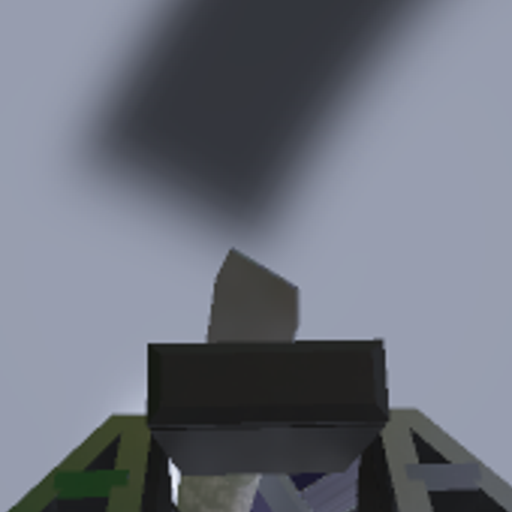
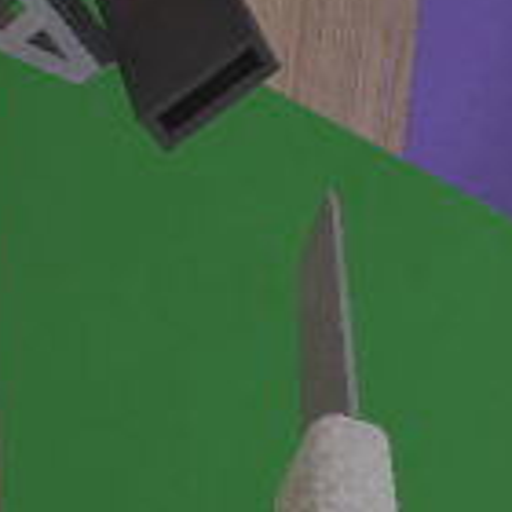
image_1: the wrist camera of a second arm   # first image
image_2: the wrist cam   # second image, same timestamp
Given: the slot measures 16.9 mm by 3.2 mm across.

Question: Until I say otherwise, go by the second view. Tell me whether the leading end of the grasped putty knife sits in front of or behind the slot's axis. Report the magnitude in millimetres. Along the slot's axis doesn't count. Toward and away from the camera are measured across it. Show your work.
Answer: Tip at x=315, y=220, slot at x=209, y=94
Gap along the axis ≈ 4.9 mm
Pushed straight in, it lands at x=306, y=202
Its miss has a component of 138.3 px away from the viewer
Scale that way ≈ 5.49 px/mm
Offset = 138.3 / 5.49 = 25.2 mm
=> behind, 25.2 mm
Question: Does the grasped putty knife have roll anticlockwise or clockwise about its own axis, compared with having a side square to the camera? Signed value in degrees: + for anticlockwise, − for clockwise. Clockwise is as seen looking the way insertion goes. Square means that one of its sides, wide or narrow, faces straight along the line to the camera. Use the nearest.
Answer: -24
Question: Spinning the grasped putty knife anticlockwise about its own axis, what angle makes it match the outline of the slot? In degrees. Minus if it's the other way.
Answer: -36
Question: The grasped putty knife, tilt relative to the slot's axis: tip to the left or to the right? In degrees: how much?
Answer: right, 11°
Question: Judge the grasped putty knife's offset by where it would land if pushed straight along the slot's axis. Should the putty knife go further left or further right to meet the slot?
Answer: left
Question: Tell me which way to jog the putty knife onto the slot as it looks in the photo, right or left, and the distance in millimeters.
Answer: Left, 6.4 millimeters
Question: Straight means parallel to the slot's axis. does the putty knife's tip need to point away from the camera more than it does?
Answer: no
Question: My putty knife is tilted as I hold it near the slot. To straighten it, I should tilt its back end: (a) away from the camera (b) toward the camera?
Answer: a
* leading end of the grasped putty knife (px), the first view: x=264, y=268
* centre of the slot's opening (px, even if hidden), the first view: x=262, y=445
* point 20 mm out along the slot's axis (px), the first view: x=260, y=464
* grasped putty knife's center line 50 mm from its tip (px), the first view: x=229, y=426
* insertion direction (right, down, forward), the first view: [0.00, -0.36, -0.93]
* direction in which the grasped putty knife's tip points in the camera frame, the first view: [0.12, -0.63, -0.77]
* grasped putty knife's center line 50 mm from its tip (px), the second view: x=327, y=413
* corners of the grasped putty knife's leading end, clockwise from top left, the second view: x=327, y=187, x=331, y=189, x=304, y=251, x=300, y=250
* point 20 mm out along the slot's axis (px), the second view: x=245, y=176
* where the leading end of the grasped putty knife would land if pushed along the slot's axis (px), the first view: x=264, y=256
